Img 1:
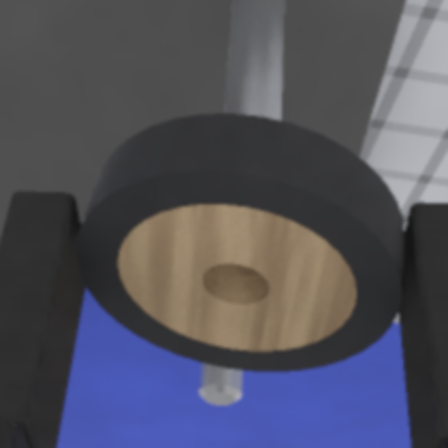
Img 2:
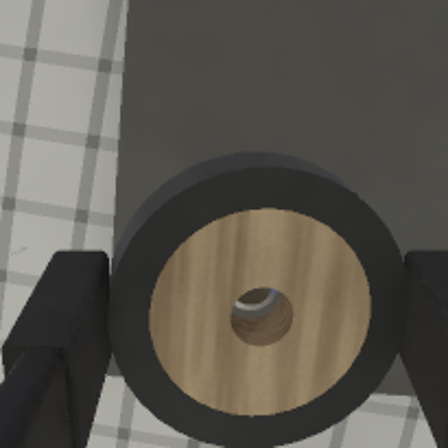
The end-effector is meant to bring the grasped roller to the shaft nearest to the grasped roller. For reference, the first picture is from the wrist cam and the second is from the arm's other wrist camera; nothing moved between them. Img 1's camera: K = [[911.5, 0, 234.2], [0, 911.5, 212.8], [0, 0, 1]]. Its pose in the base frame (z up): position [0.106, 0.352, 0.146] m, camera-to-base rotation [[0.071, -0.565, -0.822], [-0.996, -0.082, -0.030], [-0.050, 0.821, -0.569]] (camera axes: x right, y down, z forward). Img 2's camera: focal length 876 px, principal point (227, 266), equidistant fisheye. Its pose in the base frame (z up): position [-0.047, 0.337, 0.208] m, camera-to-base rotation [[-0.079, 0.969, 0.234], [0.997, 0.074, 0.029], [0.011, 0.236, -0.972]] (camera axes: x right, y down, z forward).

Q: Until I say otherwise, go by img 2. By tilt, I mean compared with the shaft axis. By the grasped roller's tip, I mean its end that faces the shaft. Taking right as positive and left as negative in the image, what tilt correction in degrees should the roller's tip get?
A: 5°
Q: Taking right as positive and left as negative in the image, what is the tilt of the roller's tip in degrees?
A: -5°
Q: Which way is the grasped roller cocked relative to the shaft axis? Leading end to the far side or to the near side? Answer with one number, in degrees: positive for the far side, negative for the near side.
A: -7
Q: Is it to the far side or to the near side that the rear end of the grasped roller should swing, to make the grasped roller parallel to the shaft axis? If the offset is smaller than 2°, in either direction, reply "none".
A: Near side
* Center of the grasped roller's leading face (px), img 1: (247, 224)
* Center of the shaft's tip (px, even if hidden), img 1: (248, 206)
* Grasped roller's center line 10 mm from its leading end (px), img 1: (237, 276)
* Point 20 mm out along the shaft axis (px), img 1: (242, 320)
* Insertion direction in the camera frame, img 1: [0.05, -0.82, 0.57]
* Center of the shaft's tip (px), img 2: (251, 285)
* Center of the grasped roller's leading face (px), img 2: (251, 290)
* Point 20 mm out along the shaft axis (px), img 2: (256, 319)
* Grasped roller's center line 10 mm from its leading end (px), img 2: (260, 313)
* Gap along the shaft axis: 3 mm
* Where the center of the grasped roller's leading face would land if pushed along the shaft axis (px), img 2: (250, 285)
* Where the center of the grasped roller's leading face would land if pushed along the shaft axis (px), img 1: (248, 206)
